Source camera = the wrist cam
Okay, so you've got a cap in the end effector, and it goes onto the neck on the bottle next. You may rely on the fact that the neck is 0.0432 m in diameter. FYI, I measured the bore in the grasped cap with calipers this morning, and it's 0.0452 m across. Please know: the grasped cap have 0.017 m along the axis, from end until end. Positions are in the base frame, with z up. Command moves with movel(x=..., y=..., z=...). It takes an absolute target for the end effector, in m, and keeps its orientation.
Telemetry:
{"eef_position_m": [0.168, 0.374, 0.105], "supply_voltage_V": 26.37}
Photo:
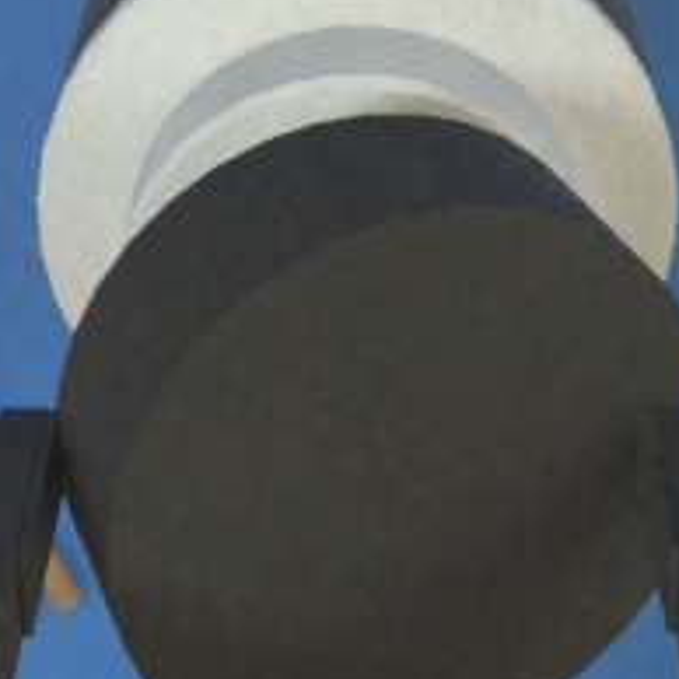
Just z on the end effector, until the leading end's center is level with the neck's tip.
movel(x=0.168, y=0.374, z=0.092)
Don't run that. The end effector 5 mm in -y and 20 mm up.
movel(x=0.168, y=0.369, z=0.125)
